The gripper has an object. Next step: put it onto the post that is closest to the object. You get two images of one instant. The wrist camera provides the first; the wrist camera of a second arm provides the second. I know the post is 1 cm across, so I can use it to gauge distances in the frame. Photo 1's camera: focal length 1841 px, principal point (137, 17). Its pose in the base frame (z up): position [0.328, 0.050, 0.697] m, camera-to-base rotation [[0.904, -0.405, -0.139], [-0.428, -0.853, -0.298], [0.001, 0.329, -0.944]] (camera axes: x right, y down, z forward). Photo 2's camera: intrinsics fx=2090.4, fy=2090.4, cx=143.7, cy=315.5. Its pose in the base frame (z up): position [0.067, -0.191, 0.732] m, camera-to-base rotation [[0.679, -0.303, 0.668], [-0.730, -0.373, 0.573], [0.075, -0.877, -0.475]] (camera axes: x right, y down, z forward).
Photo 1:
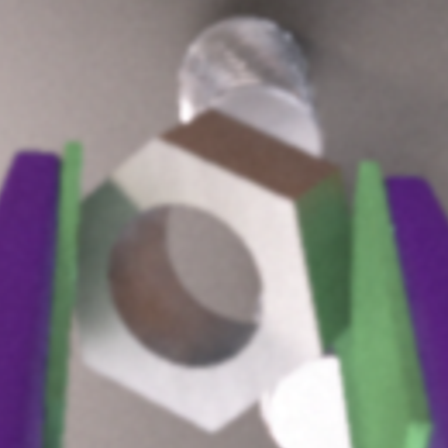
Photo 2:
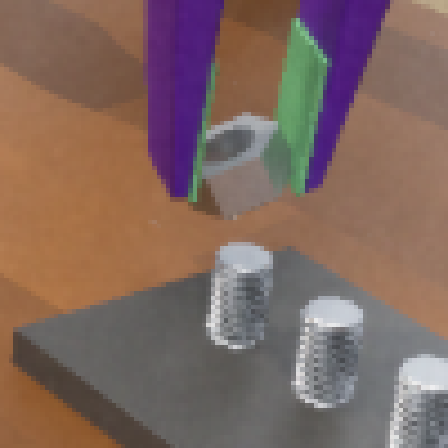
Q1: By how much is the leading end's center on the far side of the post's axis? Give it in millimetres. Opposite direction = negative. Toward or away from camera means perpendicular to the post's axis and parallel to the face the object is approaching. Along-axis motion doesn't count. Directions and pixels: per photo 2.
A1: -2
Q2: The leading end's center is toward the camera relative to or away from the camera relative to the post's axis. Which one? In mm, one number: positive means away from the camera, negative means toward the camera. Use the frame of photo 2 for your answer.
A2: -2
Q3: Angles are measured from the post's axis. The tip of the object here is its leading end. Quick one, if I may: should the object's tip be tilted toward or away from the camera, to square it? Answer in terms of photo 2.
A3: Toward
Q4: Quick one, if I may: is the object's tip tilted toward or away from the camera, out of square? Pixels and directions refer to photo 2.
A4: Away
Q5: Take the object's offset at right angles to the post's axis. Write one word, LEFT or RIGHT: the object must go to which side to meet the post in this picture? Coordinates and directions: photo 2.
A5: RIGHT
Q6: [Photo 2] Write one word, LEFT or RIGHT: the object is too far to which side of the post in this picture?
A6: LEFT
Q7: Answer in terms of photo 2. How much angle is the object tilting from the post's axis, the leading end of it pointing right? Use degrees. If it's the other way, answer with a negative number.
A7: 26
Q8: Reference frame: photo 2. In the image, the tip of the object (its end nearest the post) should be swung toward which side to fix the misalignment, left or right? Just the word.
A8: left
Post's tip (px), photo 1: (254, 150)
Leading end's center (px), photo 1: (239, 244)
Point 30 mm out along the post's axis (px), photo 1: (288, 365)
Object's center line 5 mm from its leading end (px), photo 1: (207, 268)
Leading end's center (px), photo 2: (245, 188)
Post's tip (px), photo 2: (244, 256)
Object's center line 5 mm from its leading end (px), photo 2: (233, 163)
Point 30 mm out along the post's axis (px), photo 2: (263, 88)
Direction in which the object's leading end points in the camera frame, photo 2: [0.38, 0.78, 0.49]
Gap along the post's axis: 13 mm
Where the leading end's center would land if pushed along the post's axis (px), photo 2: (237, 259)
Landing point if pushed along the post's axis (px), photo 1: (229, 163)
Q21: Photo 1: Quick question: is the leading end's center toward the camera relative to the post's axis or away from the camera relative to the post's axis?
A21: Away
